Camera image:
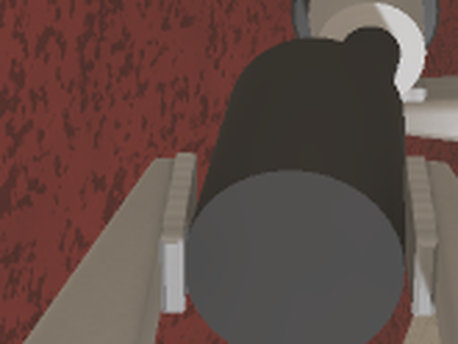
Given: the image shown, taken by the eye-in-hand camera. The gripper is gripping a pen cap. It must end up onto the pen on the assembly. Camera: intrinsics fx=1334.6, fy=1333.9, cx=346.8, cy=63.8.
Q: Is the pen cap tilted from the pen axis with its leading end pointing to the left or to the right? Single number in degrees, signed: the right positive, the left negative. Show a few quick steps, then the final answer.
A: Leading end at (316, 118)
30 mm back along its center line: (296, 251)
If it were straight, that would be at (317, 258)
The difference has a component of 20.1 px to the left
At about 10.66 px/mm, that's 20.1 / 10.66 = 1.9 mm
Its tail end leans asin(1.9 / 30) = 4° that way, so its leading end points to the right
So: 4
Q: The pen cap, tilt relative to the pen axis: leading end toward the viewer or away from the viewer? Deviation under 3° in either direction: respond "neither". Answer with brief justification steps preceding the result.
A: If it were straight, the pen cap would be seen about 26° from end-on
It's seen about 25° from end-on
Its tail end leans 26 - 25 = 1° toward the viewer, so its leading end points away from the viewer
So: neither
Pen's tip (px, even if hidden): (373, 85)
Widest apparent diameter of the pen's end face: 39 px
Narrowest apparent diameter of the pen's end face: 35 px
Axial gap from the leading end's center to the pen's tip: 2.7 mm
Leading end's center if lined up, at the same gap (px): (374, 95)
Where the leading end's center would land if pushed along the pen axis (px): (316, 108)
